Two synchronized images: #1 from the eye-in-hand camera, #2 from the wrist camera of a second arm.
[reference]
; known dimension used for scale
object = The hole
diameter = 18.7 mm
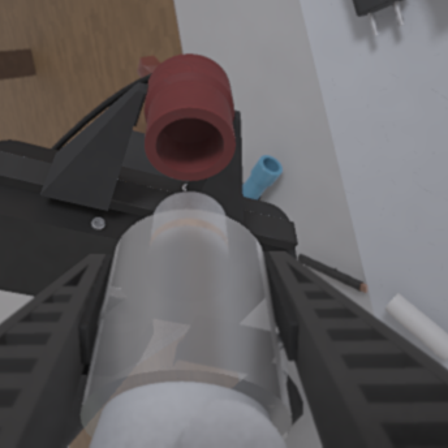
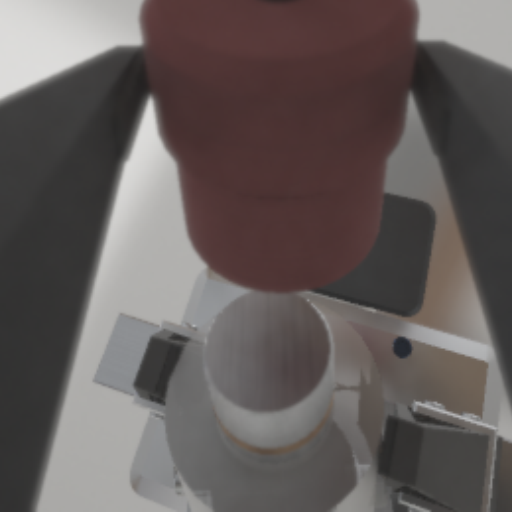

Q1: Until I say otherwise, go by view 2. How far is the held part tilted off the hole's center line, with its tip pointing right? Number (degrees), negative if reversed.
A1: -2

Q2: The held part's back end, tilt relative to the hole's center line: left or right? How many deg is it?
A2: 2° right

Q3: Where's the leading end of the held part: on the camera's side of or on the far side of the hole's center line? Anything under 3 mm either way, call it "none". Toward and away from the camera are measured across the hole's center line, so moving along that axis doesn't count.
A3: camera's side

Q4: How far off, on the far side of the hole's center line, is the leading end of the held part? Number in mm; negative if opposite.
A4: -7.5

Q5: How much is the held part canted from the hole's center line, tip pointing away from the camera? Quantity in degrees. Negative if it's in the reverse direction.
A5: -2
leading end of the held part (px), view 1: (189, 218)
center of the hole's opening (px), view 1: (189, 146)
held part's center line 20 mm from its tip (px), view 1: (188, 287)
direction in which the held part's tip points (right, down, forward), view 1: [0.03, -0.54, 0.84]
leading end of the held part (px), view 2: (267, 345)
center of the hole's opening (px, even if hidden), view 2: (282, 206)
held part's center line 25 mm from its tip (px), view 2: (277, 427)
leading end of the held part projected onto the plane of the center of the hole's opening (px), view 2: (264, 256)
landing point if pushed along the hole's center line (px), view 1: (189, 168)

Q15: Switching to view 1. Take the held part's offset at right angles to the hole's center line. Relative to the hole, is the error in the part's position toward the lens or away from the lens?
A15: Away from the lens

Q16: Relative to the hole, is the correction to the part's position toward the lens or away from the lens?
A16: Toward the lens

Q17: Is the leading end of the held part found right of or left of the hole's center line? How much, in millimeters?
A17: 0.3 mm left
